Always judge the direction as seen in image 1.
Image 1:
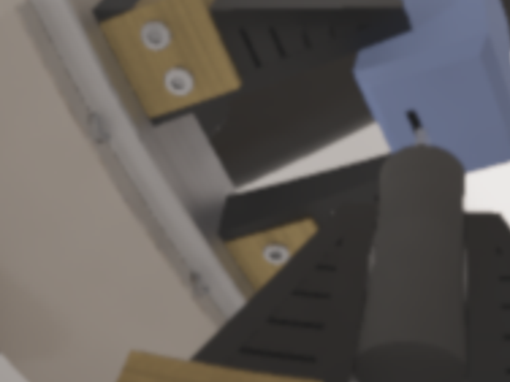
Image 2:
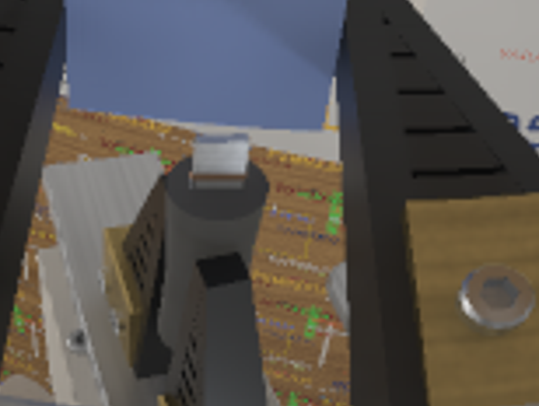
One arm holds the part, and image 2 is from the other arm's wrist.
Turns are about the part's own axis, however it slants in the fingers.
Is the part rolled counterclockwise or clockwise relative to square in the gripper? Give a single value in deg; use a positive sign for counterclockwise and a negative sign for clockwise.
14

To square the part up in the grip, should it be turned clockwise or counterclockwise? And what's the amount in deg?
clockwise, 14°

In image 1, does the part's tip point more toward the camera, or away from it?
away
